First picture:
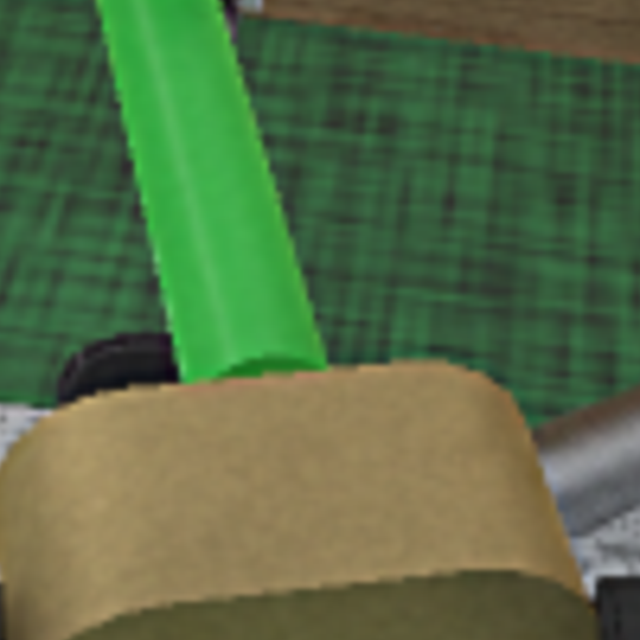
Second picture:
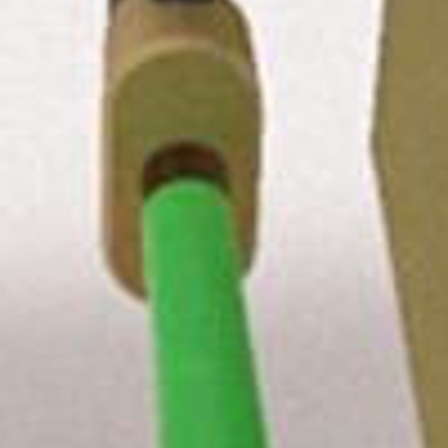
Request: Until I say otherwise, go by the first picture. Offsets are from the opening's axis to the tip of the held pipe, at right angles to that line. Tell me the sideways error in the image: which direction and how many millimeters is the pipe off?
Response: Right, 1.5 mm
